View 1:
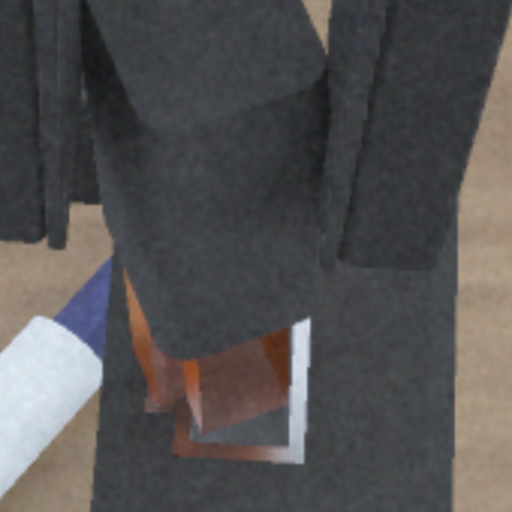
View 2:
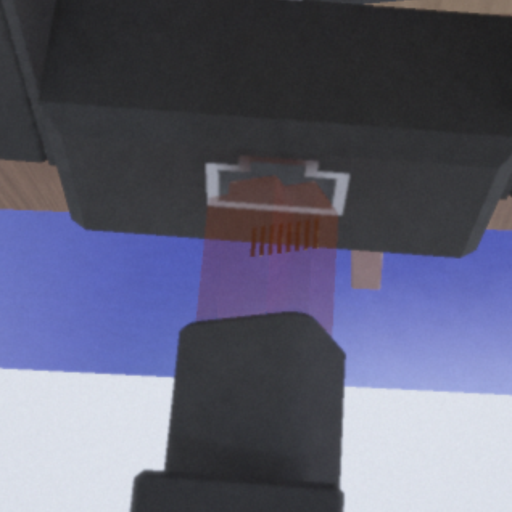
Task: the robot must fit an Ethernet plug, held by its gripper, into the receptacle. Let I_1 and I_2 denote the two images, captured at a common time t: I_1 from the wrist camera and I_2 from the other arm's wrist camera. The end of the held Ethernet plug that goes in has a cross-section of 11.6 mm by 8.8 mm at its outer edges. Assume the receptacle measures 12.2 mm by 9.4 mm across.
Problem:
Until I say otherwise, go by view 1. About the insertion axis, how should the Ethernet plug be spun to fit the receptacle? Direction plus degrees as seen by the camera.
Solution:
CW 24°
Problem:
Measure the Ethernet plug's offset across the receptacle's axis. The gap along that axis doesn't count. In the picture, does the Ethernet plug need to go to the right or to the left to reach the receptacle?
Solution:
It needs to go to the right.
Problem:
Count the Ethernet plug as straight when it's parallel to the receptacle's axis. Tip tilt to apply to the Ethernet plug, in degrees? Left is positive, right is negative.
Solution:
+3°
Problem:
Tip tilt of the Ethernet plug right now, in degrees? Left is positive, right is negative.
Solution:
-3°
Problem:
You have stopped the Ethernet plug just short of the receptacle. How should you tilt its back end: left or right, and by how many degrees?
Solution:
Right, 3°
